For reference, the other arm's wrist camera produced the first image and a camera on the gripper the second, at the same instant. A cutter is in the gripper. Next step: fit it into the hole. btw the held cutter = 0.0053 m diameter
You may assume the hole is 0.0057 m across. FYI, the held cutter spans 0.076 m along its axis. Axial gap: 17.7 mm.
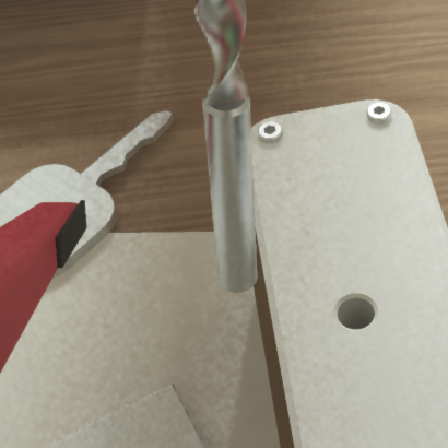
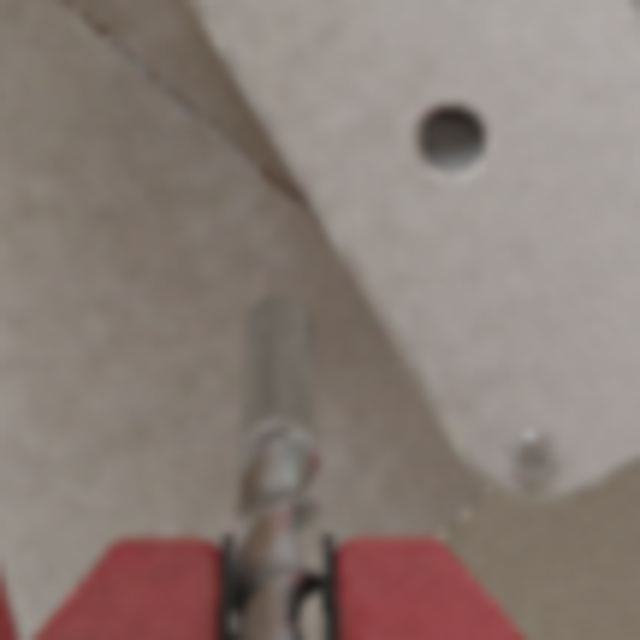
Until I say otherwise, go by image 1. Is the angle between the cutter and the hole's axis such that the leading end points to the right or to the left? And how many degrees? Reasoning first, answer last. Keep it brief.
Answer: Leading end at (237, 278)
30 mm back along its center line: (227, 124)
If it were straight, that would be at (204, 128)
The difference has a component of 23.4 px to the right
At about 8.75 px/mm, that's 23.4 / 8.75 = 2.7 mm
Its tail end leans asin(2.7 / 30) = 5° that way, so its leading end points to the left
Final answer: left, 5 degrees

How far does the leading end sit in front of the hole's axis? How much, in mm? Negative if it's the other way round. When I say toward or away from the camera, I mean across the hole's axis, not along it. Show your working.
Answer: Image 1: leading end at (237, 278), hole at (355, 311)
Image 2: leading end at (278, 328), hole at (452, 141)
Let g be the gap along the axis, d the offset away from image 1's camera, and s the offset to the right in image 1
s ≈ -16.1 mm
In image 1 it looks 5.5 mm out along the axis: 0.55 g + 0.83 d + 0.08 s = 5.5
In image 2 it looks 15.2 mm out along the axis: 0.23 g - 0.83 d - 0.51 s = 15.2
Solving: g = 17.7 mm, d = -3.5 mm
Final answer: 3.5
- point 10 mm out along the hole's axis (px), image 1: (352, 273)
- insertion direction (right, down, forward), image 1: [0.07, 0.65, 0.76]
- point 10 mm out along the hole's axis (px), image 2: (449, 170)
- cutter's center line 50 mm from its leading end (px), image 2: (278, 539)
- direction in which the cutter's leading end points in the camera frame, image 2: [0.00, -0.29, 0.96]
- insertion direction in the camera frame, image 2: [0.08, -0.34, 0.94]
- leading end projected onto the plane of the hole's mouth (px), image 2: (295, 264)
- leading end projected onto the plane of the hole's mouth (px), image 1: (252, 347)

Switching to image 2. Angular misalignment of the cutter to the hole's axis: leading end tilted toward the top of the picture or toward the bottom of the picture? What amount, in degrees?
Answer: down, 3 degrees
